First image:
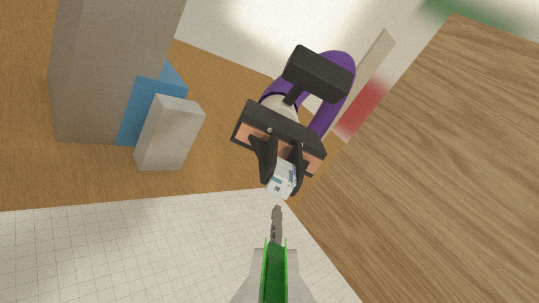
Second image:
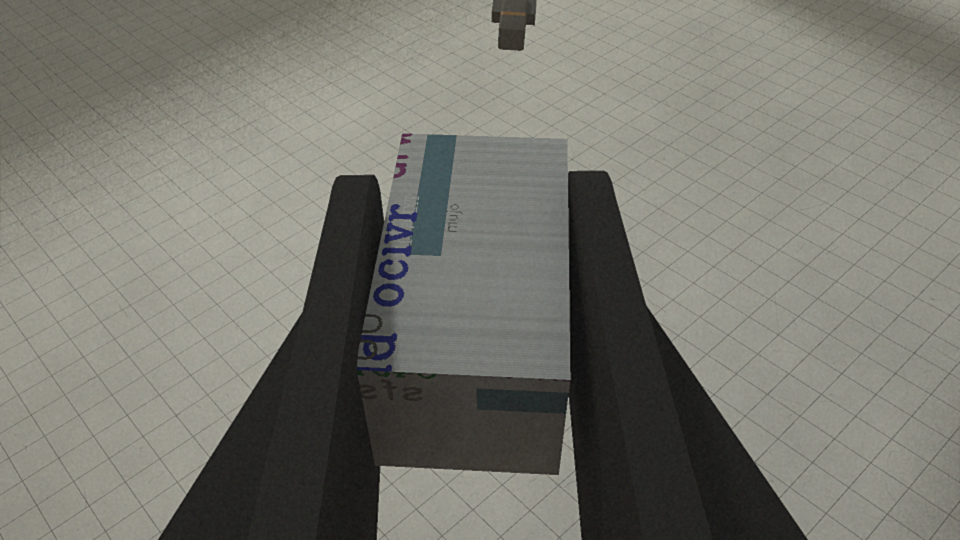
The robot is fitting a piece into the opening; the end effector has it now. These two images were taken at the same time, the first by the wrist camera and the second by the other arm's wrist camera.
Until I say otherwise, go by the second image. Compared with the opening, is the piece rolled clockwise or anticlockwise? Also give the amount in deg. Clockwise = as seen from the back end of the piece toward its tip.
Anticlockwise, 2°
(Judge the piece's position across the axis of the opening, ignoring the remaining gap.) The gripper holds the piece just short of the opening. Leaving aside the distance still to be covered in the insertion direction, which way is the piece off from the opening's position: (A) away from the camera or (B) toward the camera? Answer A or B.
B
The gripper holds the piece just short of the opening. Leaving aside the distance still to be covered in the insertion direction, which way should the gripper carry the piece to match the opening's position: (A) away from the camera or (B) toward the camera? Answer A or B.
A
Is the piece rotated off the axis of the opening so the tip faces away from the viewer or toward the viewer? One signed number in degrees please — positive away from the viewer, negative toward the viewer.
6
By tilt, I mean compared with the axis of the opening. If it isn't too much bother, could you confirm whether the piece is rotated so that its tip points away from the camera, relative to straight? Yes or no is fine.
Yes
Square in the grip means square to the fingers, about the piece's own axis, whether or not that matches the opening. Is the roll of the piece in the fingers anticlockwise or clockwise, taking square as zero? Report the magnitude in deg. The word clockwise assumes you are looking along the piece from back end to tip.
Clockwise, 26°
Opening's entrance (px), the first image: (276, 188)
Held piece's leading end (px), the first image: (277, 207)
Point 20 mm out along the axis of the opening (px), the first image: (275, 204)
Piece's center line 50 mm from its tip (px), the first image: (275, 265)
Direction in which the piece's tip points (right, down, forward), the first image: [0.05, -0.28, 0.96]
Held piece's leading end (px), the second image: (511, 40)
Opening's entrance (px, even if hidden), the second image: (499, 198)
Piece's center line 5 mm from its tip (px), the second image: (513, 17)
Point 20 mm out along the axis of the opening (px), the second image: (506, 98)
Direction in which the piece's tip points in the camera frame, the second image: [-0.08, 0.80, -0.59]
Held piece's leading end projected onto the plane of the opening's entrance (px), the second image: (502, 173)
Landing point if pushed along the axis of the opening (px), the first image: (279, 184)
